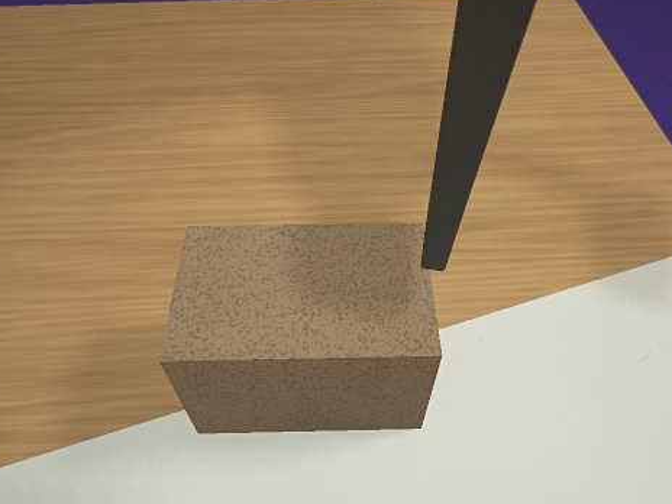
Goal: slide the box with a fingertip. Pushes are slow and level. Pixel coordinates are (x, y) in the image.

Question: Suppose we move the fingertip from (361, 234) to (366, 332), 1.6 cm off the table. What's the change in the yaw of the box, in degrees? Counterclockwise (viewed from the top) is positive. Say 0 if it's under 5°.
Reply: -31
